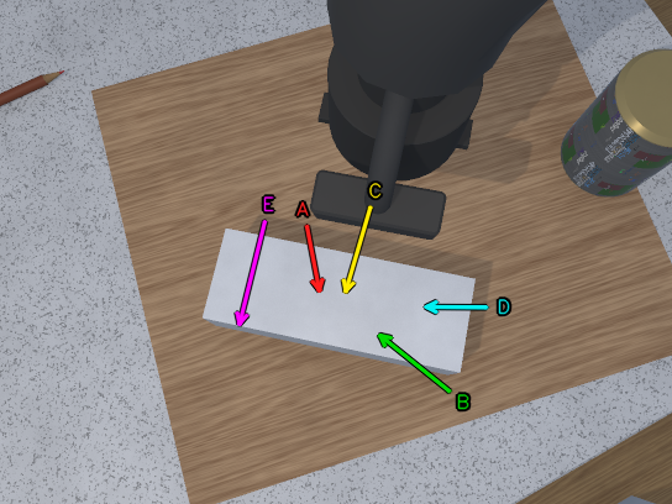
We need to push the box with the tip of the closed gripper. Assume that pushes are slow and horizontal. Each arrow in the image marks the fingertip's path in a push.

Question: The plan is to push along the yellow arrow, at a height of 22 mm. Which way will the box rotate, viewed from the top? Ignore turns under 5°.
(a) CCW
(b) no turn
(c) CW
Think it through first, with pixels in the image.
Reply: The push goes from (370, 207) to (345, 291).
In the image, it goes mostly down.
The center of mass is at (339, 303).
The push's line passes through the center of mass.
Pushing down, through the center of mass, slides it with almost no turn.
Answer: b
